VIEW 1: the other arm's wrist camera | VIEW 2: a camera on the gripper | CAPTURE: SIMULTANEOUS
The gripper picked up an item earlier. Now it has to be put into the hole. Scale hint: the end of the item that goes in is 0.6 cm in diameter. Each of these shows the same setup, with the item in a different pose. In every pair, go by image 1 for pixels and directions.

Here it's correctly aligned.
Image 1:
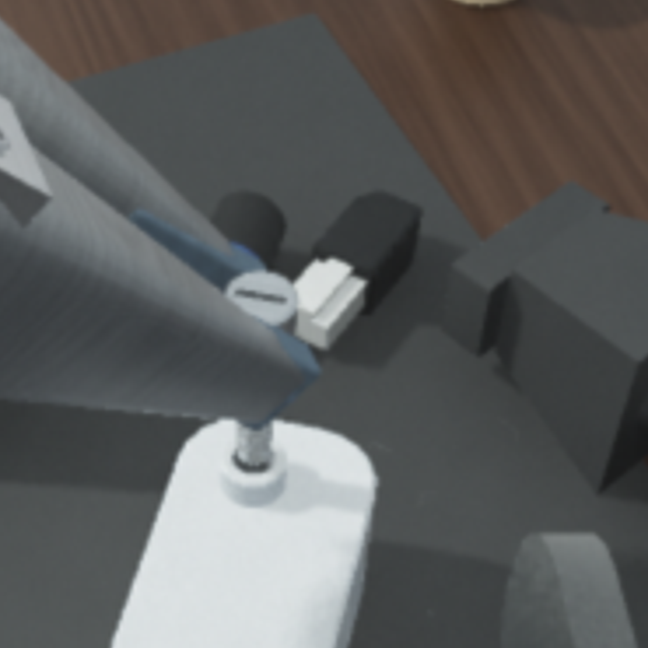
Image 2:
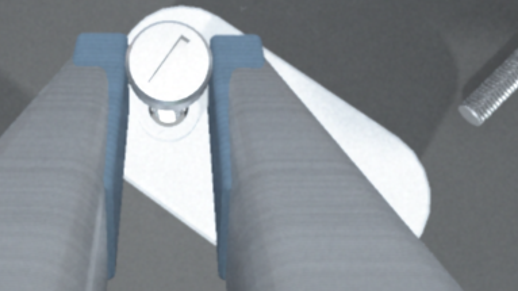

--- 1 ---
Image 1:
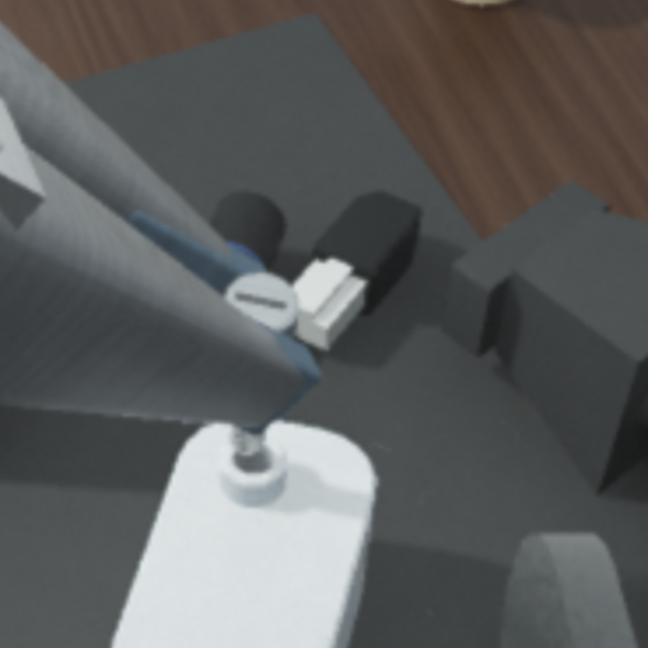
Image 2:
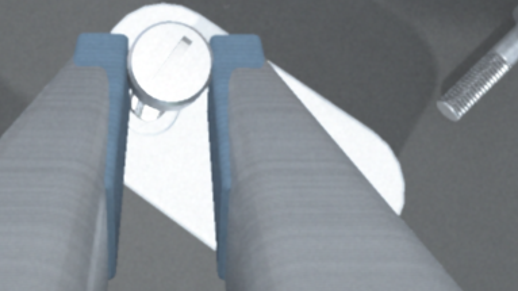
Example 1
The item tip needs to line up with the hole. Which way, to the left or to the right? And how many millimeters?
right, 1 mm
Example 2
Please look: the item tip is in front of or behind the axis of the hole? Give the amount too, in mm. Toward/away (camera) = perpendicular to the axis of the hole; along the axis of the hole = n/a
in front, 1 mm

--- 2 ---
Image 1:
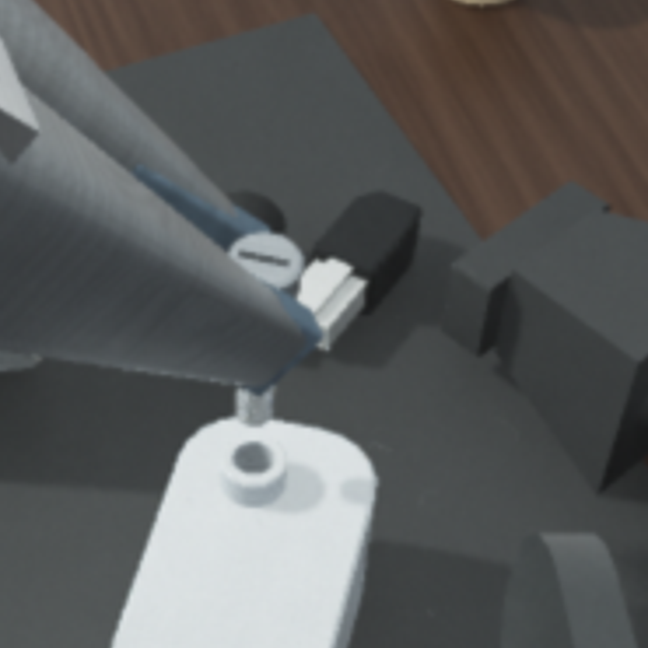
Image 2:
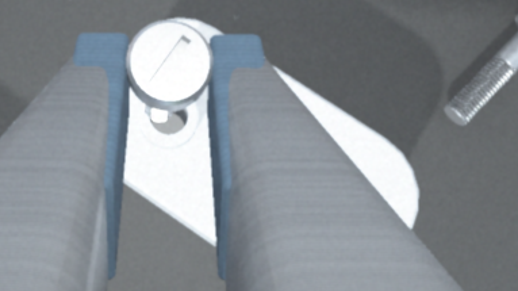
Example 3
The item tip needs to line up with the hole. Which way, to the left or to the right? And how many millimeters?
0 mm
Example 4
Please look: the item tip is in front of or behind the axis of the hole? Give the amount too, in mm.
behind, 2 mm
